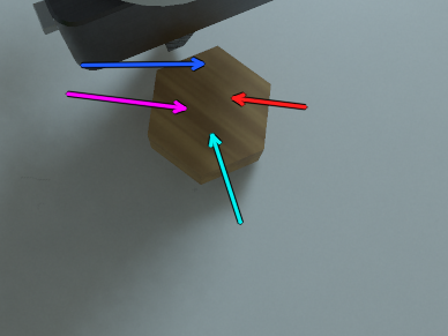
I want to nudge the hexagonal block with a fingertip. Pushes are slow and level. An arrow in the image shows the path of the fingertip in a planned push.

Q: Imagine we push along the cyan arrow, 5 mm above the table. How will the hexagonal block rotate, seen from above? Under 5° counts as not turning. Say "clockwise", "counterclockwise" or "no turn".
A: no turn
